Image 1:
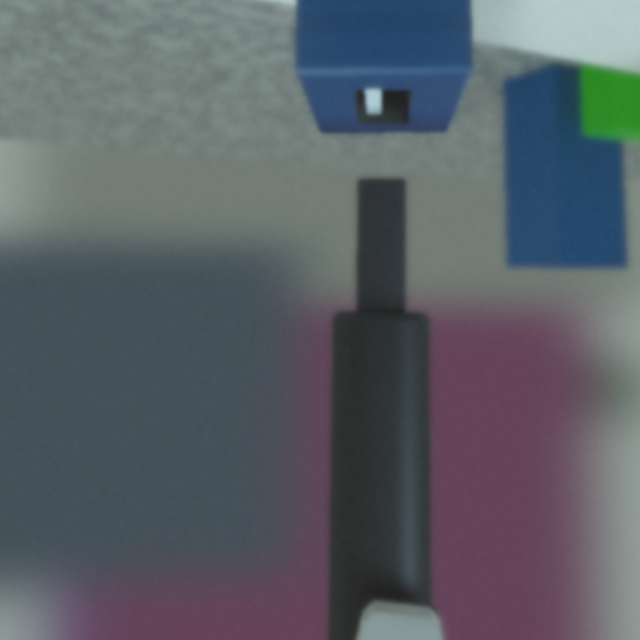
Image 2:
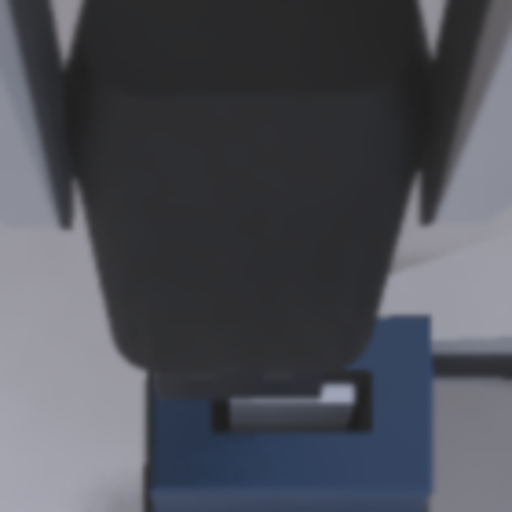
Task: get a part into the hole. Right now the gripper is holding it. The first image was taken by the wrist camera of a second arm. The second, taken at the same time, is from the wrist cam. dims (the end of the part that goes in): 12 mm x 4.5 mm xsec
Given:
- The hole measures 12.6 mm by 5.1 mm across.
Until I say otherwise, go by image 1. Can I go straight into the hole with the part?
No. Move the part 0.004 m to the near side. Then guide it straight in.
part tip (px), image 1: (381, 187)
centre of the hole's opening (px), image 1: (383, 108)
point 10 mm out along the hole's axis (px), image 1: (383, 213)
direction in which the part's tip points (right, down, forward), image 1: [0.02, -0.99, 0.16]
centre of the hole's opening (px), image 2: (291, 402)
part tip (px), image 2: (239, 371)
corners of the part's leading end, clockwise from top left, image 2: (158, 342), (322, 341), (322, 401), (157, 401)
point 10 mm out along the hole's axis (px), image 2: (296, 359)
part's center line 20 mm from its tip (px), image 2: (242, 261)
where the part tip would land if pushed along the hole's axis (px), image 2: (239, 400)
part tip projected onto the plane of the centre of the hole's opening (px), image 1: (381, 119)
